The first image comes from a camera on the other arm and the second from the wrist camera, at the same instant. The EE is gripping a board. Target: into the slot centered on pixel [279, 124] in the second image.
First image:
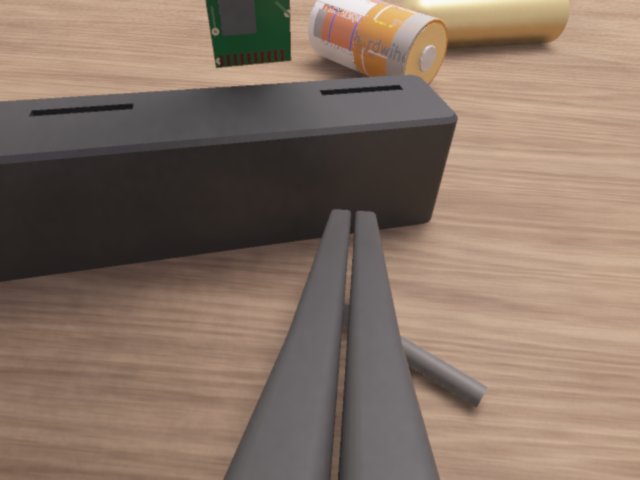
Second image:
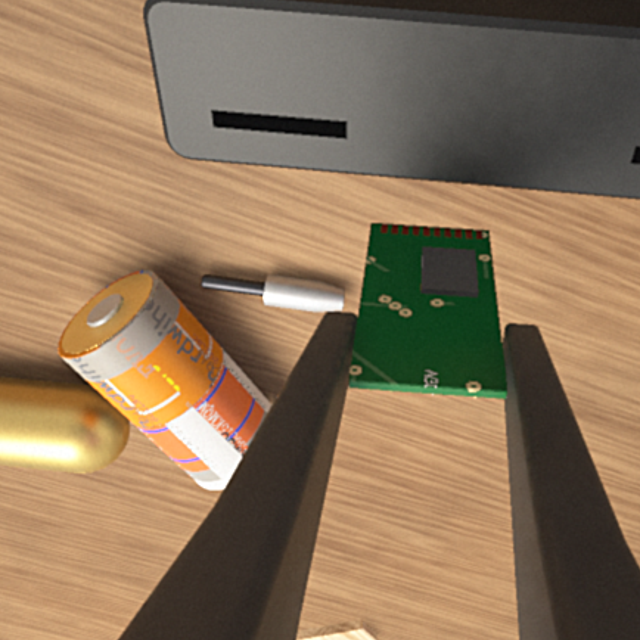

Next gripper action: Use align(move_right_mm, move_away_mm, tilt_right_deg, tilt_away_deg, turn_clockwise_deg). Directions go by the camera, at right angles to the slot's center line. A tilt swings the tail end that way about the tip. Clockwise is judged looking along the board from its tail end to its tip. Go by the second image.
align(-31.5, -12.5, -1, 7, 0)
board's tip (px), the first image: (253, 63)
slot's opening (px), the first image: (361, 89)
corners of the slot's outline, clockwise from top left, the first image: (319, 90), (399, 84), (403, 89), (322, 95)
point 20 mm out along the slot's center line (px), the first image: (369, 15)
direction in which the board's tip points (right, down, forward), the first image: [-0.03, 0.65, 0.76]
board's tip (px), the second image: (429, 229)
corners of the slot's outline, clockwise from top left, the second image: (210, 109), (347, 121), (347, 139), (213, 127)
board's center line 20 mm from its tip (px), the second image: (428, 285)
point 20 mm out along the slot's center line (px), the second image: (255, 184)
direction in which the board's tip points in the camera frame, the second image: [0.06, -0.63, 0.78]
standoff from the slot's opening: 2.3 mm
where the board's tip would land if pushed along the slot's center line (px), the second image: (430, 222)
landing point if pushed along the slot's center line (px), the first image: (254, 71)
